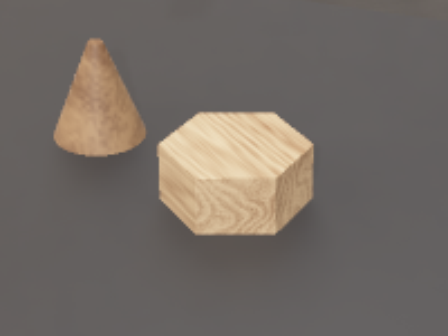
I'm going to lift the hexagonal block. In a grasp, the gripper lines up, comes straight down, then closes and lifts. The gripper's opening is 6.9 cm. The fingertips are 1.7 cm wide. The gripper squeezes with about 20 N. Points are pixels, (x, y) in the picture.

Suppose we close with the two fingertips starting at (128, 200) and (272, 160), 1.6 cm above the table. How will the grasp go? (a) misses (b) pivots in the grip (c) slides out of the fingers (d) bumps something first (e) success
d
